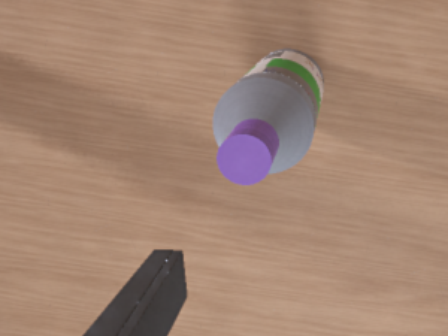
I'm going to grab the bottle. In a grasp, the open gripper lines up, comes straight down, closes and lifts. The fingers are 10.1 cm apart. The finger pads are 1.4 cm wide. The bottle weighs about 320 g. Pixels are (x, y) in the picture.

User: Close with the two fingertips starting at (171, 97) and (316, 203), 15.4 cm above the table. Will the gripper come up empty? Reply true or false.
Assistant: false
